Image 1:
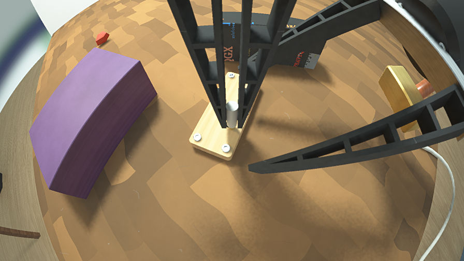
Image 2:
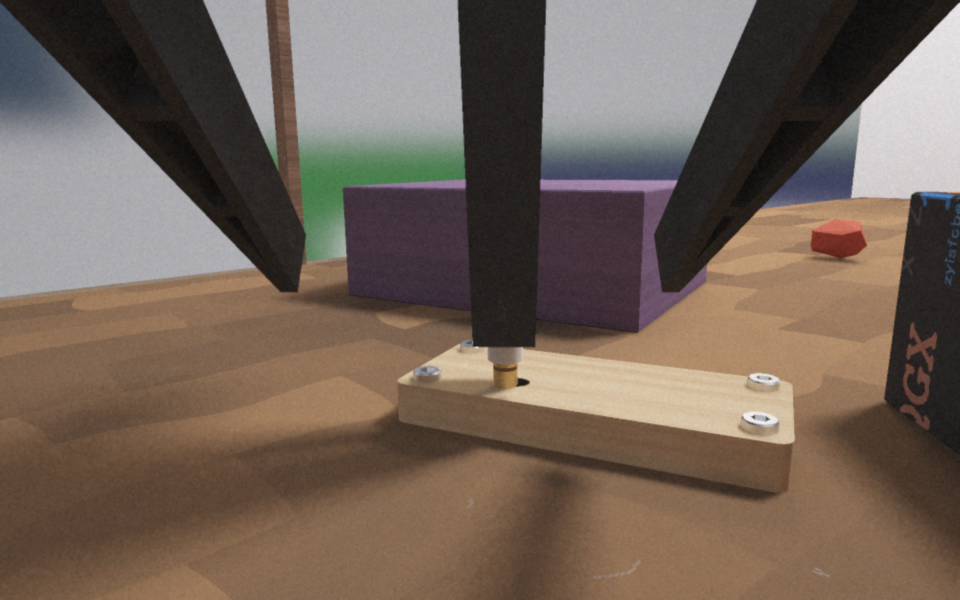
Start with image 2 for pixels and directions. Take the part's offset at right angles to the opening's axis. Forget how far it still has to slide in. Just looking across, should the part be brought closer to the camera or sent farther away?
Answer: farther away
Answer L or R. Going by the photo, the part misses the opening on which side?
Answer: L
